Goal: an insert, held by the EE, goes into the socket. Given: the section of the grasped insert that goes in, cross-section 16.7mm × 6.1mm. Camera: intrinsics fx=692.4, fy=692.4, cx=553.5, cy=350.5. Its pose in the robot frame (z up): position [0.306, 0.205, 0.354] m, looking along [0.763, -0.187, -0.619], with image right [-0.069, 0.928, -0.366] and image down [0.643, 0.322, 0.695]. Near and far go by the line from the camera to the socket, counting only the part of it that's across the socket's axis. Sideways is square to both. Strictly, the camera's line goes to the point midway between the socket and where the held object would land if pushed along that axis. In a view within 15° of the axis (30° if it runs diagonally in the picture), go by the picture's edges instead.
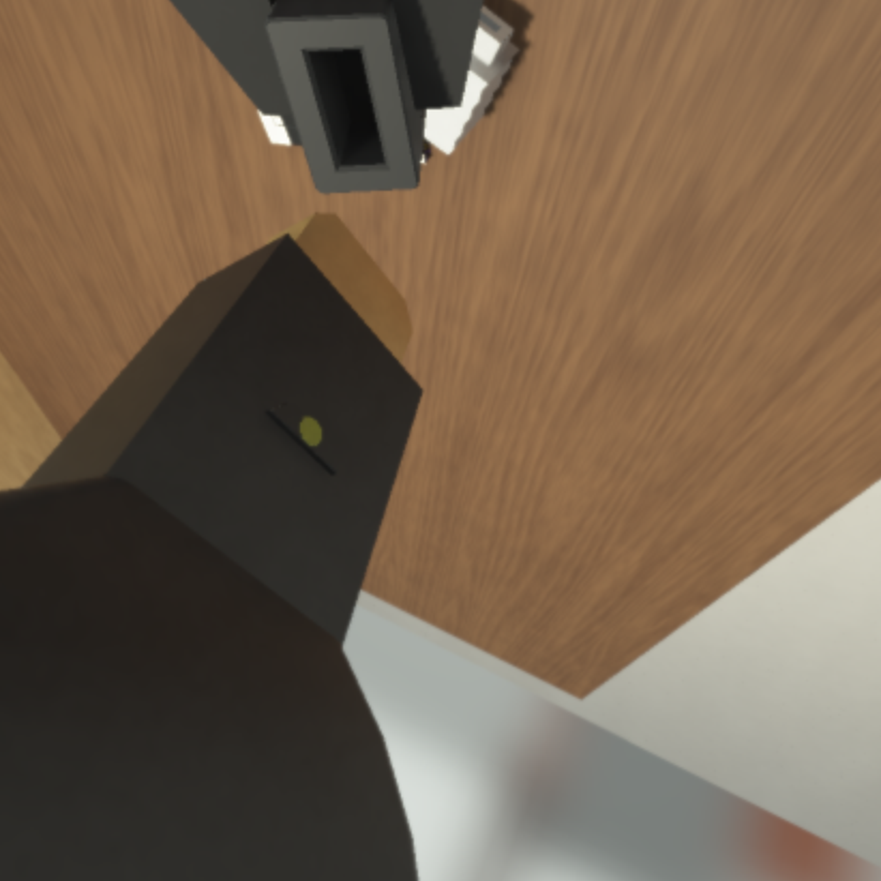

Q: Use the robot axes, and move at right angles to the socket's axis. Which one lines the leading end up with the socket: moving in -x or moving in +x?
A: -x
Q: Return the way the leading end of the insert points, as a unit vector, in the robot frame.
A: [0.20, -0.29, -0.94]
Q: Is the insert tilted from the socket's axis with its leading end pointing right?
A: Yes
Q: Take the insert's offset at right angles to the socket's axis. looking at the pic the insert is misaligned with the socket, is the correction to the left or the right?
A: to the left
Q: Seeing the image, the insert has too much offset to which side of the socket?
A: The right
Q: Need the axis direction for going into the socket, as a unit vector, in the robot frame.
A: [0.04, -0.43, -0.90]
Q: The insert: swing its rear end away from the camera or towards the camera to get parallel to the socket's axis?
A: Away
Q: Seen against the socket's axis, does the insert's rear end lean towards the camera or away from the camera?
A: Towards
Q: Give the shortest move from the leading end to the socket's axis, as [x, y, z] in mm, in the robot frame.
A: [-2.0, -3.9, 1.8]
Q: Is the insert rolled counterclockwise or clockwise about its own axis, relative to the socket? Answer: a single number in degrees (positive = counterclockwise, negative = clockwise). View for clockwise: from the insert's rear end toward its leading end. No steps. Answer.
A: 29
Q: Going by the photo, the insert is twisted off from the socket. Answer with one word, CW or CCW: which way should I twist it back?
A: CW
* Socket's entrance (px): [349, 113]
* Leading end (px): [356, 266]
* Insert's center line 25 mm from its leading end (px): [272, 418]
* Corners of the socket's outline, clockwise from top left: [307, 53], [360, 51], [385, 166], [339, 168]
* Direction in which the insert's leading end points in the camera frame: [0.06, -0.62, 0.79]
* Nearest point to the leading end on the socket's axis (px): [314, 252]
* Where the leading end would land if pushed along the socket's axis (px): [381, 127]
